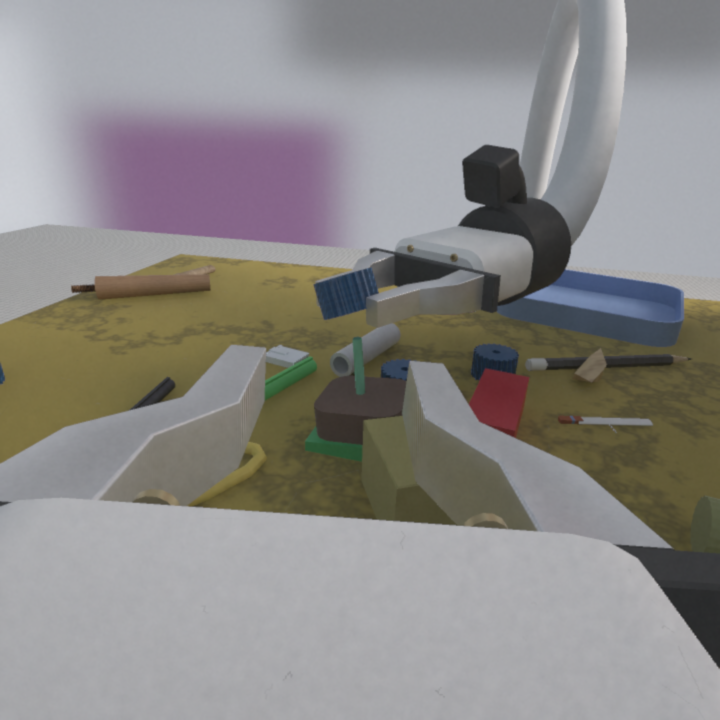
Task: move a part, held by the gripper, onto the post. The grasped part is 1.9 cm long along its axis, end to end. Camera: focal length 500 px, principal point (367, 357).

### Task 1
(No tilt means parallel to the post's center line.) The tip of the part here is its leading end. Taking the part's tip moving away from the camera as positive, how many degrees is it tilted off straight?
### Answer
-15°
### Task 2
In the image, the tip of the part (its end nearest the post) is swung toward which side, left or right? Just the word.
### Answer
right
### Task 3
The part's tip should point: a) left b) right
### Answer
a
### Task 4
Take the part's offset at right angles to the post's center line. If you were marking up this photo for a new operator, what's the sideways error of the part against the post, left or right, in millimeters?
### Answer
Left, 1 mm
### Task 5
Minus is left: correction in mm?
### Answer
1 mm
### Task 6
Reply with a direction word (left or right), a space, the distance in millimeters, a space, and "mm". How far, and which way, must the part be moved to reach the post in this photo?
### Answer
right 1 mm
